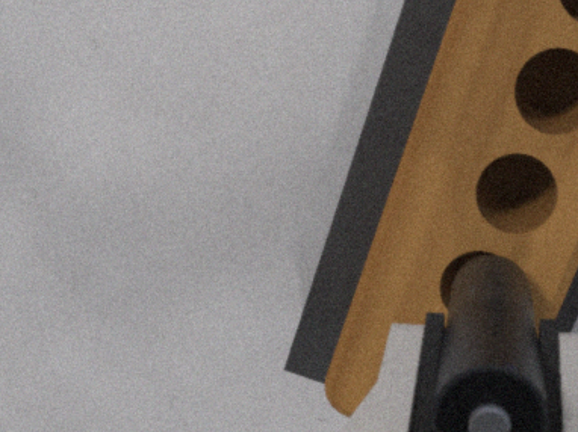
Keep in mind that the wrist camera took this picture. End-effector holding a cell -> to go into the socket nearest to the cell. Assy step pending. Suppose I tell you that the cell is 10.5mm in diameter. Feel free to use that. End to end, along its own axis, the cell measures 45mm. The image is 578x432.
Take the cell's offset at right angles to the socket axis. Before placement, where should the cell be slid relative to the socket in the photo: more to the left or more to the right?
It should be slid more to the left.

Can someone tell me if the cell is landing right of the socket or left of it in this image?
It's landing right of it.

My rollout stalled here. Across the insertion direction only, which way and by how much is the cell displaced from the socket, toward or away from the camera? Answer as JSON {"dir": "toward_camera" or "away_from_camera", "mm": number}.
{"dir": "toward_camera", "mm": 1}

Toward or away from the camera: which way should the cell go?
Away from the camera

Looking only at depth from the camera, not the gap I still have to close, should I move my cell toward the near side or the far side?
Toward the far side.

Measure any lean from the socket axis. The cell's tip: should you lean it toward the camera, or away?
toward

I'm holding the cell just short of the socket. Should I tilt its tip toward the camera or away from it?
Toward the camera.
